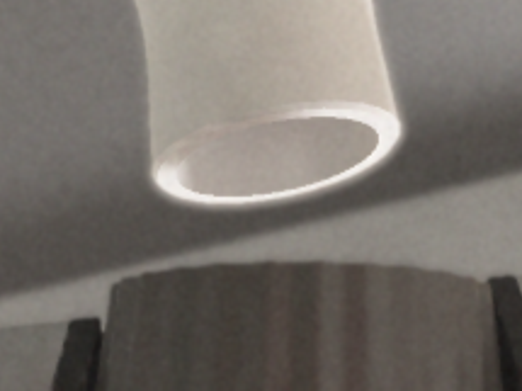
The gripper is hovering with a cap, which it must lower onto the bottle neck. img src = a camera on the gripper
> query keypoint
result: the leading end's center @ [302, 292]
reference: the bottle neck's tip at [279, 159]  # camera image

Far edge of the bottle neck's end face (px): [284, 196]

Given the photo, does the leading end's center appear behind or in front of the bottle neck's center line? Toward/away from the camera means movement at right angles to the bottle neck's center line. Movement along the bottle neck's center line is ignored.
In front

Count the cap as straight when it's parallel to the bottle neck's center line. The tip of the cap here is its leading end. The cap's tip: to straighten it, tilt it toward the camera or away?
Away, by 4°.

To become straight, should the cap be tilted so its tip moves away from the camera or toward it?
It should be tilted so its tip moves away from the camera.
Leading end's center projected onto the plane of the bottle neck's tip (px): [279, 136]
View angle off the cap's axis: 83°
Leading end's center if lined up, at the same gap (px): [300, 309]
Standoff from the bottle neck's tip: 12 mm
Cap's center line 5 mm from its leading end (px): [300, 369]

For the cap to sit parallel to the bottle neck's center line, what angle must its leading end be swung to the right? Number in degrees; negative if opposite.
-11

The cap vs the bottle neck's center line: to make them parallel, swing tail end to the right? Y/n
Yes
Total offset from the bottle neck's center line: 6 mm
